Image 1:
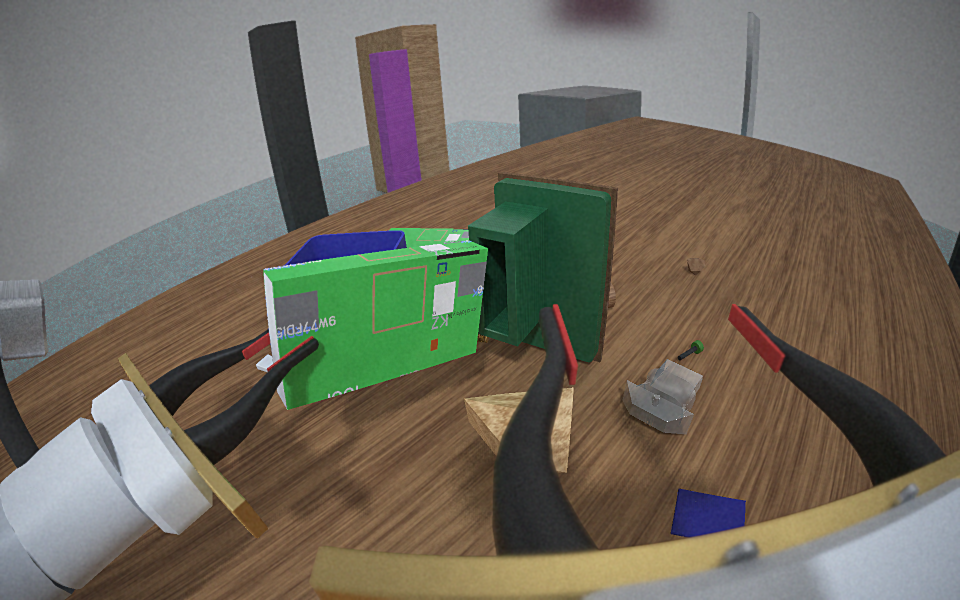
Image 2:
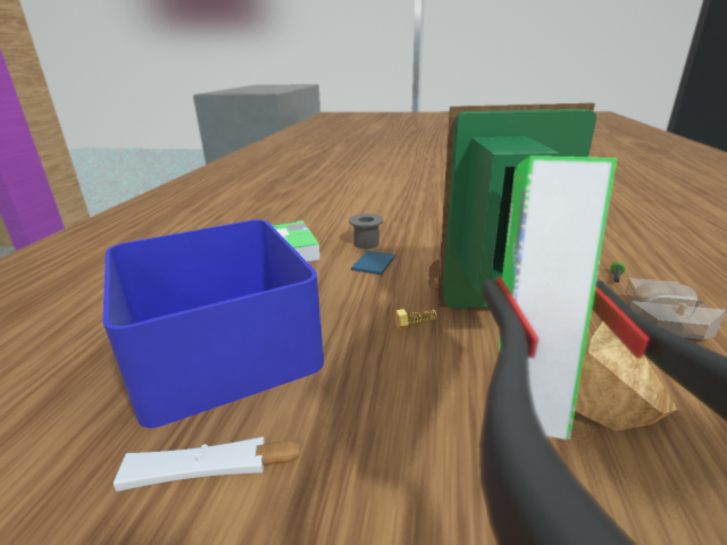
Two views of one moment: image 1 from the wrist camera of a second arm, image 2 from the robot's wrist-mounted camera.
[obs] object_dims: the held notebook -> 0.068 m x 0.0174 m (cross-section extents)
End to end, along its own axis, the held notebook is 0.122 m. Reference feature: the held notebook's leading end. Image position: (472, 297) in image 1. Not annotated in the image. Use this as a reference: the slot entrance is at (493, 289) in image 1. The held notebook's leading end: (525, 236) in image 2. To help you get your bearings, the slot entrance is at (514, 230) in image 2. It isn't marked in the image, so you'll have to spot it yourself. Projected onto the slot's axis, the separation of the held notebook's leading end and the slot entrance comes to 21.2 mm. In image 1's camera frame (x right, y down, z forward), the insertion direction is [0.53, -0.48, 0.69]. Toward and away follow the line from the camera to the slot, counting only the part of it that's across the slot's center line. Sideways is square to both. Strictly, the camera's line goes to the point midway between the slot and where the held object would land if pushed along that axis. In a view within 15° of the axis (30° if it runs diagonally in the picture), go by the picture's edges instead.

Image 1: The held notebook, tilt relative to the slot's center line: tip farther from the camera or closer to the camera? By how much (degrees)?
closer, 2°
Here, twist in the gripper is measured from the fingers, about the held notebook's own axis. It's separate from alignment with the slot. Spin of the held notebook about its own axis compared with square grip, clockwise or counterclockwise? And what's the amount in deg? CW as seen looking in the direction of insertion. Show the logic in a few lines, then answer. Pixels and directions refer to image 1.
Across its tip, its midline runs from (467, 346) to (478, 244)
Square in the fingers, that would run from (468, 347) to (477, 243)
So it's rolled about 2° clockwise
Answer: clockwise, 2°
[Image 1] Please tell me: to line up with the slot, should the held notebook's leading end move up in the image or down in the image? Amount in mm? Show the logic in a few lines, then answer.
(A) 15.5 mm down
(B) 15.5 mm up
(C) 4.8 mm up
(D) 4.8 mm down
Tip at (472, 297), slot at (493, 289)
Gap along the axis ≈ 21.2 mm
Pushed straight in, it lands at (490, 282)
Its miss has a component of 7.4 px up in the image
Scale that way ≈ 1.55 px/mm
Offset = 7.4 / 1.55 = 4.8 mm
Answer: D
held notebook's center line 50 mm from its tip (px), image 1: (401, 313)
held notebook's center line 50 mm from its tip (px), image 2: (531, 253)
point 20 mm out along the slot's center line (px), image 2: (527, 244)
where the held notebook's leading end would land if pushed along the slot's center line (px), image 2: (512, 222)
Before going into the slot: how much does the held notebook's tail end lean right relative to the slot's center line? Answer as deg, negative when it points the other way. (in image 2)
-18
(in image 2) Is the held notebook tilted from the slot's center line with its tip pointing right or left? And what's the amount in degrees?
right, 18°
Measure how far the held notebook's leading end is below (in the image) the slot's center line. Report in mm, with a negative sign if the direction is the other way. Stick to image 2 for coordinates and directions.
-4.8
